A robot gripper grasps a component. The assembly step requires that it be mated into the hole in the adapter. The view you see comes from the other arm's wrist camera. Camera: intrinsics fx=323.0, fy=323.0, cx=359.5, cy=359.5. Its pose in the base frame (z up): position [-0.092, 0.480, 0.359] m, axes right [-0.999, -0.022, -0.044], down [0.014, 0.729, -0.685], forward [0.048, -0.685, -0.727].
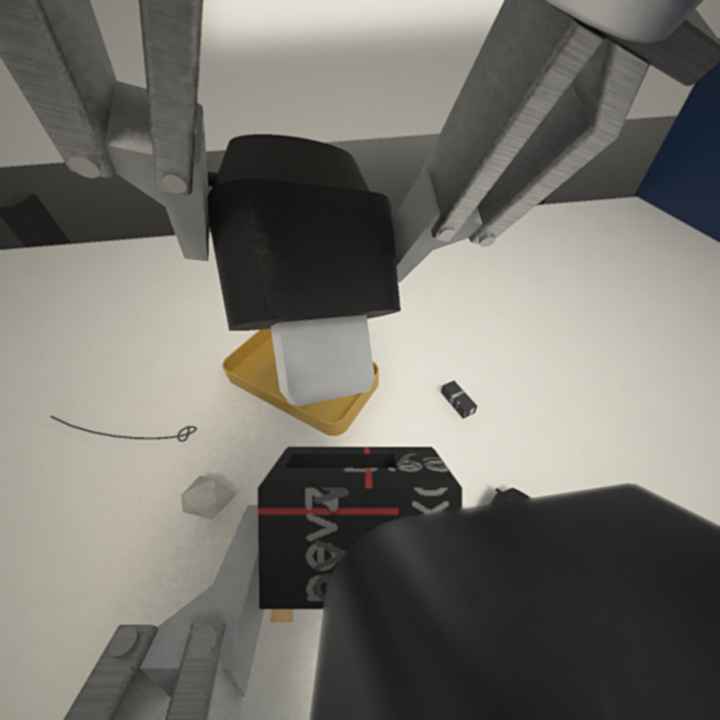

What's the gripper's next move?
Swing the component's back end 7 degrees right, pivoting on its leading end. Twist it 27 degrees clockwise, as seen from its back end. Shift the component 4 mm right and 17 mm towards the camera. Then slide it straight in.

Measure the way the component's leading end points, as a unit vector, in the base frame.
[-0.11, 0.68, -0.72]

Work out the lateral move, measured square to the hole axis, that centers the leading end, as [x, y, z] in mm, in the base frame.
[-5.8, 11.9, 11.4]

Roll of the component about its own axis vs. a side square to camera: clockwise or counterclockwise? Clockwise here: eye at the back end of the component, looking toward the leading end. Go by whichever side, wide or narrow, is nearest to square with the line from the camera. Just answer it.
Counterclockwise

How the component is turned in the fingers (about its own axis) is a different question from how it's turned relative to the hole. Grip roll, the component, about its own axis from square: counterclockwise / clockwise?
Counterclockwise

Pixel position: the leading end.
(329, 396)

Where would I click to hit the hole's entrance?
(342, 460)

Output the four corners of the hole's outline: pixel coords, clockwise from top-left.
(293, 453), (393, 453), (398, 468), (284, 468)

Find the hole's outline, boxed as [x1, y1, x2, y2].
[284, 453, 398, 468]

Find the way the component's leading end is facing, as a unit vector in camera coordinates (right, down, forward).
[0.13, 0.99, 0.05]

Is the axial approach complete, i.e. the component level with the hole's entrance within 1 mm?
No

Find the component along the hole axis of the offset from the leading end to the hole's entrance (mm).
15 mm

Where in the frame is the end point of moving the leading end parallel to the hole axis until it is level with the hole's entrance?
(330, 442)

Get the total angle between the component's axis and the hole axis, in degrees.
7 degrees
